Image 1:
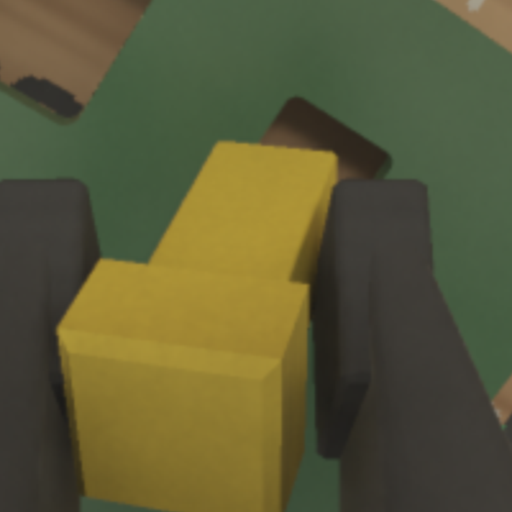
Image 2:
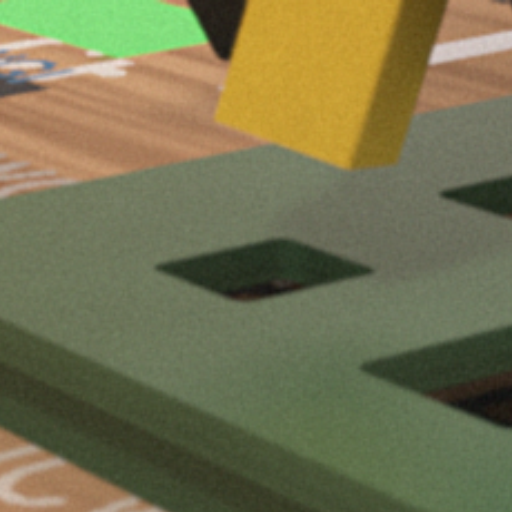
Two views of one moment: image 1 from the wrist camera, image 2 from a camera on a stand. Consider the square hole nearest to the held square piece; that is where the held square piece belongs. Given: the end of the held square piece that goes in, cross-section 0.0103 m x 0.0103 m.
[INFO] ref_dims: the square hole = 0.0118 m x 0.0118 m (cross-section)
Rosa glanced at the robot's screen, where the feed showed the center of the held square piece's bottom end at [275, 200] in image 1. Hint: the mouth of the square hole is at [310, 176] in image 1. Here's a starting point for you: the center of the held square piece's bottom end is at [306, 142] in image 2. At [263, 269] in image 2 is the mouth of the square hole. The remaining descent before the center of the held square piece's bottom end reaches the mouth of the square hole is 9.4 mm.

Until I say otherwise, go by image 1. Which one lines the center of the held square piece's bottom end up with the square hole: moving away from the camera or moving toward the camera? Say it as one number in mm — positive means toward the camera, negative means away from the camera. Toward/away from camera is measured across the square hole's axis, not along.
-1.5

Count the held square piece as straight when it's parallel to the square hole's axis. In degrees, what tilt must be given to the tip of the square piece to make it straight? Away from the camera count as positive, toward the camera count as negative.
+9°

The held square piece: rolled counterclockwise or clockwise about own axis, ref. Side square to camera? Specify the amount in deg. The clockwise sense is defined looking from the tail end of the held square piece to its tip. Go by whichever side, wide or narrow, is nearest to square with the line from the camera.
counterclockwise, 21°

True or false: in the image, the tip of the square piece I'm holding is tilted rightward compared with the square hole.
True

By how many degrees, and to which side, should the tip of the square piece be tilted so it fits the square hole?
17° to the left

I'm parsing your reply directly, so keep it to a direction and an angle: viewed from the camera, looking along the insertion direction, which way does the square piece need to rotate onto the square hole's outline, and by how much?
clockwise 32°
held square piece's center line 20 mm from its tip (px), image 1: [216, 334]
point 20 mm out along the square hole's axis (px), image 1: [330, 250]
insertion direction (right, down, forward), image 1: [0.00, -0.38, 0.92]
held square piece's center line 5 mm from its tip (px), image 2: [328, 71]
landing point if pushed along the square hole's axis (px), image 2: [310, 276]
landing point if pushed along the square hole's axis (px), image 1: [270, 169]

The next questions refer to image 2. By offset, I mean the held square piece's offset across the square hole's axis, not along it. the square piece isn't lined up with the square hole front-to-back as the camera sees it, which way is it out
forward, toward the camera
